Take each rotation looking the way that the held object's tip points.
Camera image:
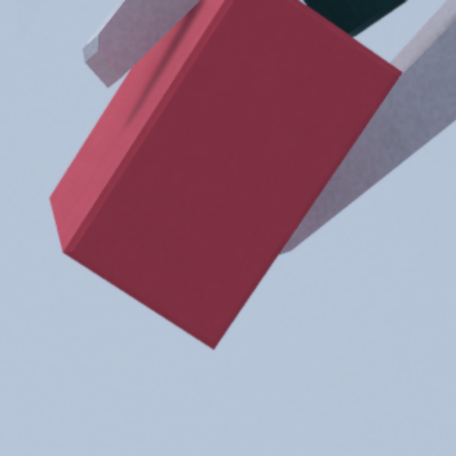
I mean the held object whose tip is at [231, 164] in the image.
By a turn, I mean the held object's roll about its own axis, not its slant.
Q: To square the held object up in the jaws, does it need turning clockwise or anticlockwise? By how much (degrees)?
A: anticlockwise, 14.2°
